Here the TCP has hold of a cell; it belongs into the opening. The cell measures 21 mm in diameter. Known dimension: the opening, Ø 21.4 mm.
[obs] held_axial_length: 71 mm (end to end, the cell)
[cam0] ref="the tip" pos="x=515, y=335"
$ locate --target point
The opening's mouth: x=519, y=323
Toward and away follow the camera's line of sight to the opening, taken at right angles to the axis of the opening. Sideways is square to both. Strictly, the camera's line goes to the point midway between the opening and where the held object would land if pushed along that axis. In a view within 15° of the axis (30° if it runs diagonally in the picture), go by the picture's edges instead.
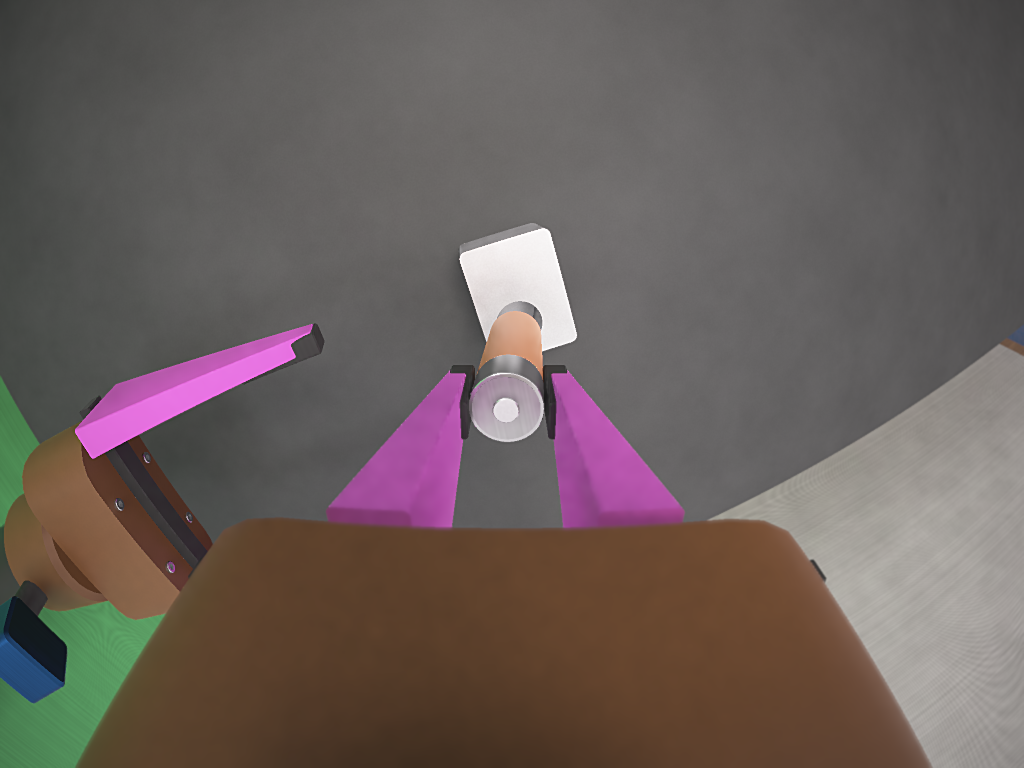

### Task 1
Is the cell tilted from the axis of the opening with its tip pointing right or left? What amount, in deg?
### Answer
Right, 8°
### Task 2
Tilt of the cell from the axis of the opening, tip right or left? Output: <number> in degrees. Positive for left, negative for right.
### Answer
-8
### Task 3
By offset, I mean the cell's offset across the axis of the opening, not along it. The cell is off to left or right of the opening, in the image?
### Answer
Left
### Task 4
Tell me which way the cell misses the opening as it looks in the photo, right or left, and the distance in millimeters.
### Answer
Left, 3.6 millimeters
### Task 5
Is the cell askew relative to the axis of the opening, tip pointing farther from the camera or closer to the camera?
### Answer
Farther
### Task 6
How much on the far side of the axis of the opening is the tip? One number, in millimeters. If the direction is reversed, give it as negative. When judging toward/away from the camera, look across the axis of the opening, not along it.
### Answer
-3.7
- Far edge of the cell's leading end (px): x=525, y=358
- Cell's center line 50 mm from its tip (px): x=509, y=381
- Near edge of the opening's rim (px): x=510, y=303
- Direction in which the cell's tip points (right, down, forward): [0.04, -0.38, 0.92]
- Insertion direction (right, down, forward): [-0.12, -0.40, 0.91]
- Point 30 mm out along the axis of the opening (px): x=529, y=345
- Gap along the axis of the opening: 22.9 mm
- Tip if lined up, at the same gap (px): x=527, y=339
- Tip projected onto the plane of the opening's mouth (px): x=509, y=320
